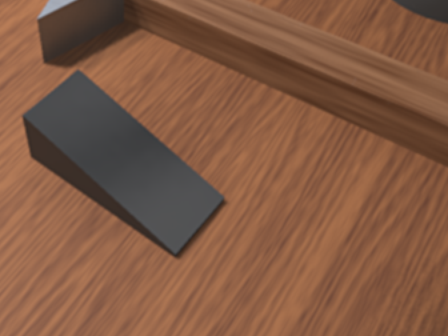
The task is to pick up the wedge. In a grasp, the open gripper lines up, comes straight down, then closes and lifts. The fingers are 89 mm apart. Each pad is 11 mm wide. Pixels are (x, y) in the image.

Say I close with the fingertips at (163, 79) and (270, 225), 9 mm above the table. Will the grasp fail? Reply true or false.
true
